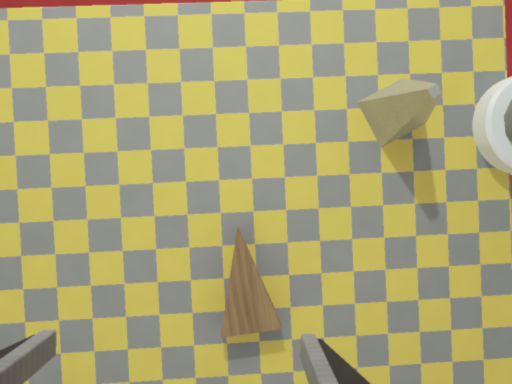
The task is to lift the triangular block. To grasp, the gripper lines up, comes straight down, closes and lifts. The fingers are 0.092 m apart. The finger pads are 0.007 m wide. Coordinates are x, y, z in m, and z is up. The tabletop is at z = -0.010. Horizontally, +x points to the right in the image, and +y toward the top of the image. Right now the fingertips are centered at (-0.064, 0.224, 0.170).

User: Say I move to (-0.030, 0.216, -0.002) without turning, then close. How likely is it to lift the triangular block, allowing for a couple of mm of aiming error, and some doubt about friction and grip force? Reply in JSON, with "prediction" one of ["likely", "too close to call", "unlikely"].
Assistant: {"prediction": "likely"}

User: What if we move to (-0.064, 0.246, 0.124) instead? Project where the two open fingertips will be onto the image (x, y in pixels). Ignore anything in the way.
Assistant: (105, 259) and (286, 263)

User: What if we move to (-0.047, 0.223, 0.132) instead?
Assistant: (134, 309) and (321, 313)

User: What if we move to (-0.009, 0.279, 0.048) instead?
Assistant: (223, 192) and (347, 196)
